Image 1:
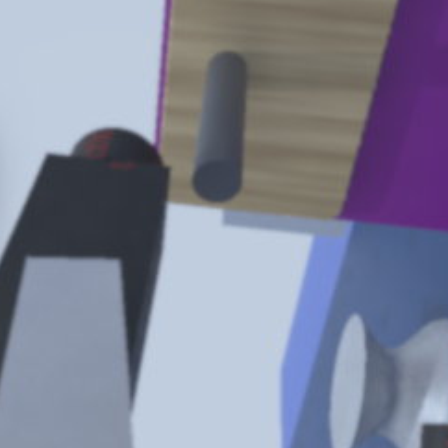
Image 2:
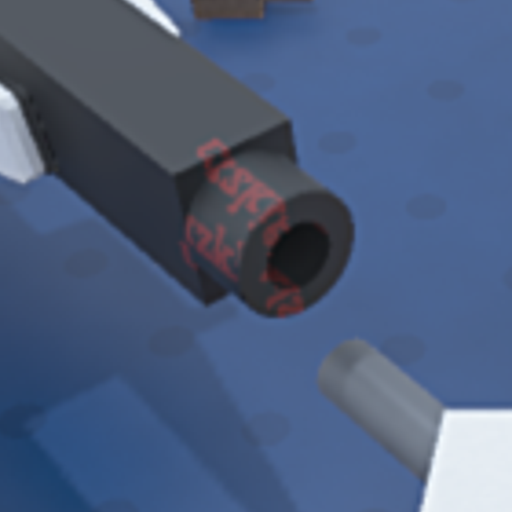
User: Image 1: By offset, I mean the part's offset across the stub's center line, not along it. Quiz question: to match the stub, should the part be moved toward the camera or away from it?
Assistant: Away from it
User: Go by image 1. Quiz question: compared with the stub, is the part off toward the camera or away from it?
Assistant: Toward it
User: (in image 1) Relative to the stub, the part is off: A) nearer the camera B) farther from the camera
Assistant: A
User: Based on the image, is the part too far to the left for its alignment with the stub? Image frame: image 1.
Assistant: Yes
